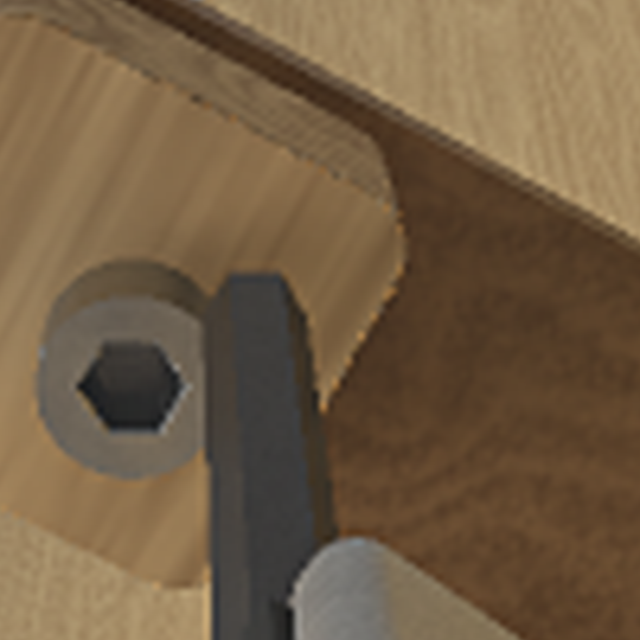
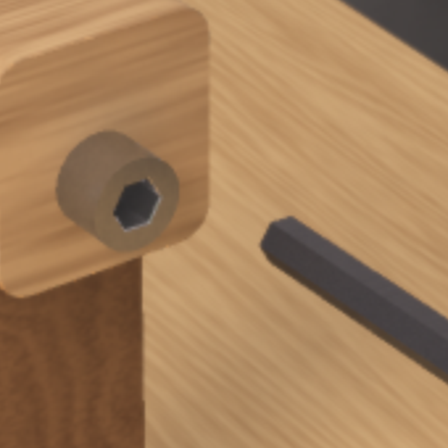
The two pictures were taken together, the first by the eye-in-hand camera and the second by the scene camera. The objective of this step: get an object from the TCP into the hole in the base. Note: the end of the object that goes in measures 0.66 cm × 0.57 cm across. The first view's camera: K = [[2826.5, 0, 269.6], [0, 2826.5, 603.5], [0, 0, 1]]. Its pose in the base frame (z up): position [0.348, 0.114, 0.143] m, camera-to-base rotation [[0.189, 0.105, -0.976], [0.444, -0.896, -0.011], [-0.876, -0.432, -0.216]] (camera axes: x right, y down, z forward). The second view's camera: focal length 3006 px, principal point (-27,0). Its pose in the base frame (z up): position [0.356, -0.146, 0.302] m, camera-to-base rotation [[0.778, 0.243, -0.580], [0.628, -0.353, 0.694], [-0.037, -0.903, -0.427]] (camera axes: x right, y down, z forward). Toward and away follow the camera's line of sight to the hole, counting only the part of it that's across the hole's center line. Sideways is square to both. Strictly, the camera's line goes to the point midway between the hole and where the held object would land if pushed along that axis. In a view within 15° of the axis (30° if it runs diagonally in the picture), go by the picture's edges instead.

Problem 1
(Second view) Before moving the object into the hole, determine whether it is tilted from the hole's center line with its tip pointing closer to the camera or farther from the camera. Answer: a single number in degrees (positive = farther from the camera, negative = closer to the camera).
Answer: 0
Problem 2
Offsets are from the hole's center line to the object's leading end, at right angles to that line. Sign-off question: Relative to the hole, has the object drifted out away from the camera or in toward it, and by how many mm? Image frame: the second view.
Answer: Out away from the camera, 10.3 mm
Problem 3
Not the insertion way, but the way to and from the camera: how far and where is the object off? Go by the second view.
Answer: 10.3 mm too far from the camera
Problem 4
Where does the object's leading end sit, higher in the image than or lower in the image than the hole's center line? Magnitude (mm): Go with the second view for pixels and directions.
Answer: higher, 6.6 mm
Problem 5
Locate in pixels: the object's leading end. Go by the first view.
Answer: (254,315)
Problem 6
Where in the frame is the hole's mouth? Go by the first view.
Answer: (131,389)
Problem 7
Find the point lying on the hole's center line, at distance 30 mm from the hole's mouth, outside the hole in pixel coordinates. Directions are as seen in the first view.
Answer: (124,557)
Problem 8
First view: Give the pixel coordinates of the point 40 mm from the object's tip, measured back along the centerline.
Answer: (276,560)
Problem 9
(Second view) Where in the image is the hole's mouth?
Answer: (137,204)
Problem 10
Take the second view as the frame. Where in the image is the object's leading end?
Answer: (278,237)
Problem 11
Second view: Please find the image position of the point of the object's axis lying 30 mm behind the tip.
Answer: (433,341)
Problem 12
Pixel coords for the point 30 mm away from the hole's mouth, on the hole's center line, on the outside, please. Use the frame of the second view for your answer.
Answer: (281,305)
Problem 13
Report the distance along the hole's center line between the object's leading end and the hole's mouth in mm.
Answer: 13.4 mm
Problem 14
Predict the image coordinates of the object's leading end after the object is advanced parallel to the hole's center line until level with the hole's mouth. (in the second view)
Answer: (214,195)
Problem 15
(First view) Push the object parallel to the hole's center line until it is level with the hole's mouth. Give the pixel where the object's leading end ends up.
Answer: (249,254)
